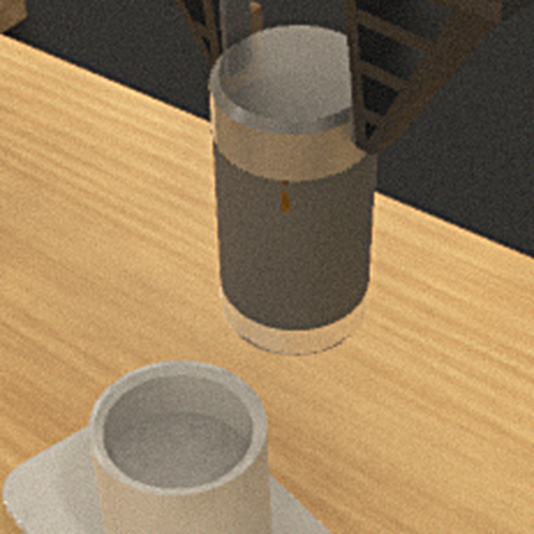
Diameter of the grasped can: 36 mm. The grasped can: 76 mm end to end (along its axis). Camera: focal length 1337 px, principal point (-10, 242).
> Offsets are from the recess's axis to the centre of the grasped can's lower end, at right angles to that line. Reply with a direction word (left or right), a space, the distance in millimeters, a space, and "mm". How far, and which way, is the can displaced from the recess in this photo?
right 31.2 mm

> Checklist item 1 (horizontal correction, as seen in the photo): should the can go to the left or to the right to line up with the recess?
Left

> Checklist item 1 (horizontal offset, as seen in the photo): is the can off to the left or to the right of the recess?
Right

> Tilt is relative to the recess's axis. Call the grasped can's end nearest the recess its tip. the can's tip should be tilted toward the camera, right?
yes

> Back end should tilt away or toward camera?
away

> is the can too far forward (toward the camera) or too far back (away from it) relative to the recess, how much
too far back, 22.4 mm

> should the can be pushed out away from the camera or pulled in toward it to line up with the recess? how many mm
pulled in toward the camera, 22.4 mm

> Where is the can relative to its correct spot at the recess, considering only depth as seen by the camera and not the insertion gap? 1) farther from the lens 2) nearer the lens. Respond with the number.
1
